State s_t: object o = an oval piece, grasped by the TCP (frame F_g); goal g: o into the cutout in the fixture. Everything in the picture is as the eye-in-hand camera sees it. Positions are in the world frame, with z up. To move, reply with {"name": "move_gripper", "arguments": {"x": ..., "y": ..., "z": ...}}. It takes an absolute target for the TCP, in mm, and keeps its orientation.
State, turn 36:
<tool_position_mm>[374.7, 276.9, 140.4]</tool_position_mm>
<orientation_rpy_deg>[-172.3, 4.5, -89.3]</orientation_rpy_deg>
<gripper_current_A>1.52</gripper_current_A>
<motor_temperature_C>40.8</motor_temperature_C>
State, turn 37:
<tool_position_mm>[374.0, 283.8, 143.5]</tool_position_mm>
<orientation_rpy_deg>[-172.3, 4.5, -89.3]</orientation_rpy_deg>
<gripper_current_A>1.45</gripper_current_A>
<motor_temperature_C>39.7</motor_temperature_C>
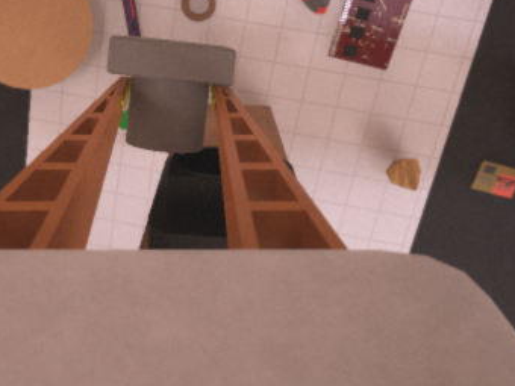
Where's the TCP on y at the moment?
283.8

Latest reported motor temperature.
39.7 C

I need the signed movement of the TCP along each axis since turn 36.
[-0.7, 6.9, 3.1]

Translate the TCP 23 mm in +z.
{"name": "move_gripper", "arguments": {"x": 374.0, "y": 283.8, "z": 166.5}}
